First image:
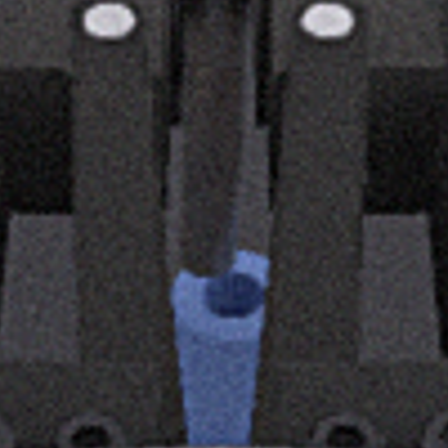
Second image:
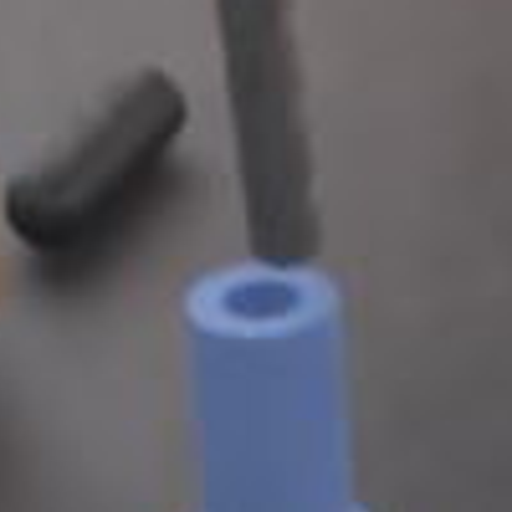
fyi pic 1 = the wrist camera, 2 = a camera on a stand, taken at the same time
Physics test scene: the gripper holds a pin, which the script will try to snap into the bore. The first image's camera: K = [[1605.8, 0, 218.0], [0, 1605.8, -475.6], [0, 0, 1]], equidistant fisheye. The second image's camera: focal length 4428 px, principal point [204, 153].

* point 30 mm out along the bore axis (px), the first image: [234, 138]
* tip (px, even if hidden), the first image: [206, 263]
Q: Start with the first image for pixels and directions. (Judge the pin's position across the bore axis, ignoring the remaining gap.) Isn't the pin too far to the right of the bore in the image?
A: No
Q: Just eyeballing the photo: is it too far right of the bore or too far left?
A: It's too far left.
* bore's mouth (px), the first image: [233, 294]
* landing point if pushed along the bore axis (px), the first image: [206, 290]
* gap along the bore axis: 6 mm
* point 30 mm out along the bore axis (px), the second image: [239, 42]
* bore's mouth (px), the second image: [261, 299]
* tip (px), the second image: [288, 256]
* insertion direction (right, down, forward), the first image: [0.00, 0.92, 0.39]
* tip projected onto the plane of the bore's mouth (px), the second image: [291, 304]
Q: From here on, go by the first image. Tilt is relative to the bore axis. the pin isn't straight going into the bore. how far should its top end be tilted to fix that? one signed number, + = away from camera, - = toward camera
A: -3°
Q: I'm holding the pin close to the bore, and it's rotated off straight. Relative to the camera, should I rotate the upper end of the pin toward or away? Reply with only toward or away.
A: toward
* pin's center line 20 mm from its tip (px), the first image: [210, 152]
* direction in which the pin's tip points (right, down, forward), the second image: [0.12, 0.86, 0.49]
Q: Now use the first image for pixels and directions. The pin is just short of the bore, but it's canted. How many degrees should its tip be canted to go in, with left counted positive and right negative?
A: -2°
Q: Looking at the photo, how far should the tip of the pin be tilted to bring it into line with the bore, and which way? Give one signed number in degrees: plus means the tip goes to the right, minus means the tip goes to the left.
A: 2°
